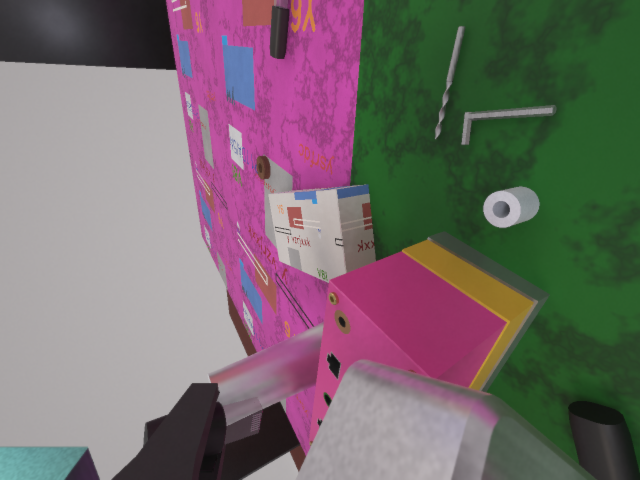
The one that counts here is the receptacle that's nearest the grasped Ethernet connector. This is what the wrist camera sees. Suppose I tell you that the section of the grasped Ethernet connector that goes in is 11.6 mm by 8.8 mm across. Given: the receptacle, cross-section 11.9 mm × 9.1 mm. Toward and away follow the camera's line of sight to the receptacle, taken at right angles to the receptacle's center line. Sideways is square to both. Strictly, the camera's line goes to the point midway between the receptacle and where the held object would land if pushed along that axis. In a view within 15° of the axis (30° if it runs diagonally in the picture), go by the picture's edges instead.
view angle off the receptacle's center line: 65°
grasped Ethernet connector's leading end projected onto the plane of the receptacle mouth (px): (334, 369)
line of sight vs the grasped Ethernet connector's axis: 69°
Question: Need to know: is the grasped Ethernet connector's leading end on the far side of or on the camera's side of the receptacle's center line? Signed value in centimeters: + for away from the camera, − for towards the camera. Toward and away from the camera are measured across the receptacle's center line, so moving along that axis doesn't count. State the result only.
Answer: +0.22
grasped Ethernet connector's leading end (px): (258, 414)
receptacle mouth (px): (334, 365)
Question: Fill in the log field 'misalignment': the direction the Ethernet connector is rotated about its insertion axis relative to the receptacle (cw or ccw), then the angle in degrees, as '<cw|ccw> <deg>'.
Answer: ccw 14
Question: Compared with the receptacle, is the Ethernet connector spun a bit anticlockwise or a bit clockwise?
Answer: anticlockwise
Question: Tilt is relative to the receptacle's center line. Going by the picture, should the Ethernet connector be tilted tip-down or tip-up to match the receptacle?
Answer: tip-up
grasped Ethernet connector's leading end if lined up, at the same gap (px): (257, 410)
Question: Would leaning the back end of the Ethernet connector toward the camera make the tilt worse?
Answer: Yes
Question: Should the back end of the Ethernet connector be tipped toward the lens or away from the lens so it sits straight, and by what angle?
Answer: Away from the lens, 11°
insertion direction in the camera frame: [0.82, -0.25, 0.52]
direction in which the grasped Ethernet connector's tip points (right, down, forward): [0.82, 0.04, 0.57]
